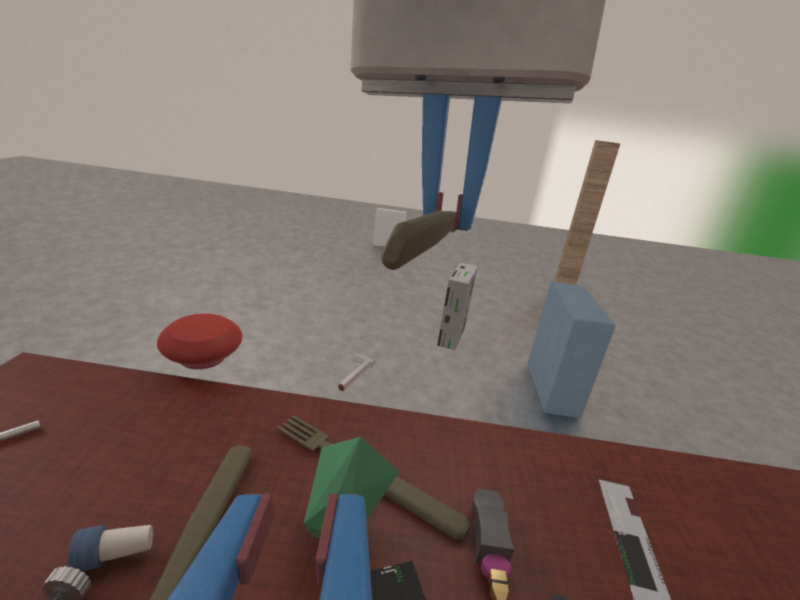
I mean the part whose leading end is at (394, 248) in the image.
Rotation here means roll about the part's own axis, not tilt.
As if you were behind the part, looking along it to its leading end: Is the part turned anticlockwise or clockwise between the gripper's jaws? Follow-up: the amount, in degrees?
Anticlockwise, 21.7°
